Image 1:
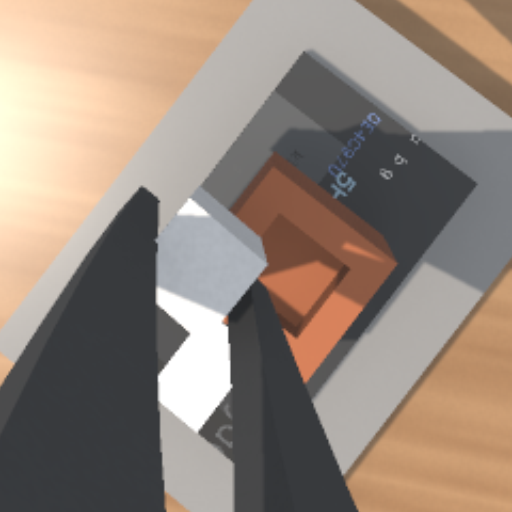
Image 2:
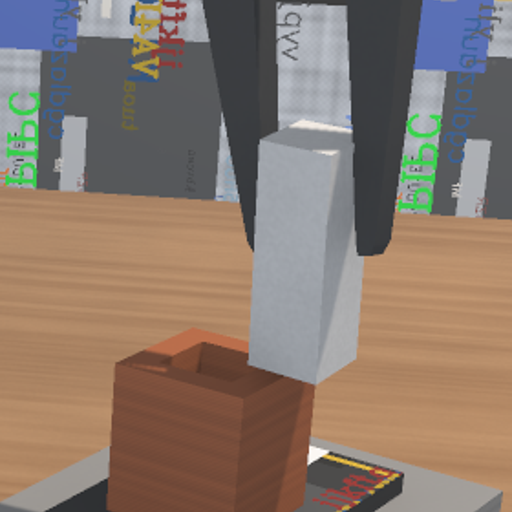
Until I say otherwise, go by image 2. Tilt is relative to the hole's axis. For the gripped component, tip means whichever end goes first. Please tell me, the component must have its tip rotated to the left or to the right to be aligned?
To the left.

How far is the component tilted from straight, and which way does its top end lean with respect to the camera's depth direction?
5.0 degrees, top end toward the camera

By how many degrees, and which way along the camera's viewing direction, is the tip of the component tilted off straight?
5.0° away from the camera

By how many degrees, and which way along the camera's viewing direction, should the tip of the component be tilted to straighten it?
5.0° toward the camera

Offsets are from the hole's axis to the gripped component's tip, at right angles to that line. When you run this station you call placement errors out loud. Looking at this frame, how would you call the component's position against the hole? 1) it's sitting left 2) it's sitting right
2

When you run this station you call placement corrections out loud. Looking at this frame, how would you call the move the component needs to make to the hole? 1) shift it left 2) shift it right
1

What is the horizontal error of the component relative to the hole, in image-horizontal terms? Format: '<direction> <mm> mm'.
right 11 mm

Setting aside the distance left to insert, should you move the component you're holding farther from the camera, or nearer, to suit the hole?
Farther
